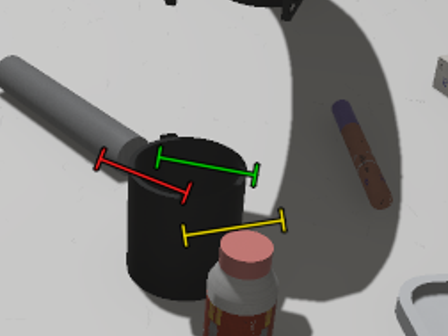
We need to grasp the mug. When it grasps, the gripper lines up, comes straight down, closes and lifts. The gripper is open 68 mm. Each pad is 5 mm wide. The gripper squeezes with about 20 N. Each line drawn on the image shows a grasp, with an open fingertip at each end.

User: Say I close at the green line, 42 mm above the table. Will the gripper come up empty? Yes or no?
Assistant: Yes
